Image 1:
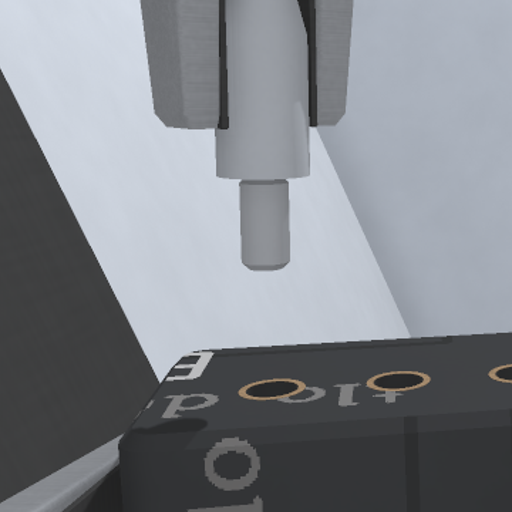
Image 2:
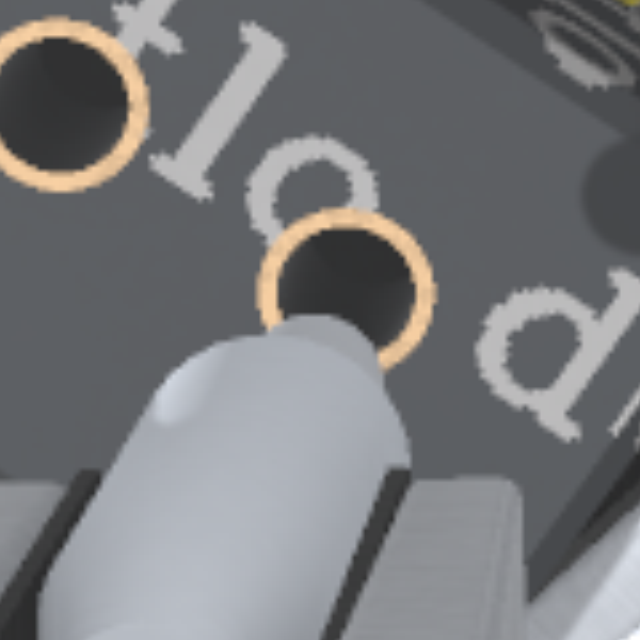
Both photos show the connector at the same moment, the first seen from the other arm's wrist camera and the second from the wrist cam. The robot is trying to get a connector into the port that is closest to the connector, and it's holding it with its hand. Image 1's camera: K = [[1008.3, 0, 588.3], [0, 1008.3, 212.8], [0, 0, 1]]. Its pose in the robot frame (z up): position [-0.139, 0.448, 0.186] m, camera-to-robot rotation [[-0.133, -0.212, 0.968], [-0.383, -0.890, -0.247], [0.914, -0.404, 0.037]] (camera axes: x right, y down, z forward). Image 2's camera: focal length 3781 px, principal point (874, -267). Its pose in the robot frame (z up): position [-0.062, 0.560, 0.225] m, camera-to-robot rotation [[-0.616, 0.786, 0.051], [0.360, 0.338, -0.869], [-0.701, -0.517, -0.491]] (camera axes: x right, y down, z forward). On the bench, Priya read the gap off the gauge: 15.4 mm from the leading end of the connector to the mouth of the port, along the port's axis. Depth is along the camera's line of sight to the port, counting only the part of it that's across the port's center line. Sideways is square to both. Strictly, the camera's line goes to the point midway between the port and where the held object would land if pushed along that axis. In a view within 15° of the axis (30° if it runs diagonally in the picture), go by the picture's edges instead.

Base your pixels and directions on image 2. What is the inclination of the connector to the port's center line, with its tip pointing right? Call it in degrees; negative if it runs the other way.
+2
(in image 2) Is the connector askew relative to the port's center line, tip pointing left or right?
right
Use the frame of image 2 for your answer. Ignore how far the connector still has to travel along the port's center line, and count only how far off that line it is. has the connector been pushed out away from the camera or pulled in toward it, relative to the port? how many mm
pulled in toward the camera, 2 mm
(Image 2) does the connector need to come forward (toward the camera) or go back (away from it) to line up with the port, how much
back, 2 mm
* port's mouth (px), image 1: (272, 389)
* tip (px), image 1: (266, 268)
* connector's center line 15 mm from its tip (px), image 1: (263, 141)
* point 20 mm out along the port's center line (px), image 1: (263, 227)
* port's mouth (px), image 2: (346, 293)
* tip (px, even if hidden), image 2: (318, 372)
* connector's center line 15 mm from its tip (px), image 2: (254, 506)
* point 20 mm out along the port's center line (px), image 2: (286, 449)
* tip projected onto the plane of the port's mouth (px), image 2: (361, 259)
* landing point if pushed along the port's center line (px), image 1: (273, 393)
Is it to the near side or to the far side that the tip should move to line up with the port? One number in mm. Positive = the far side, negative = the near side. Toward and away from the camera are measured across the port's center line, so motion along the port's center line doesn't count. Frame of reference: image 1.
+2
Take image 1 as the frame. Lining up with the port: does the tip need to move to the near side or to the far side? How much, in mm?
2 mm to the far side
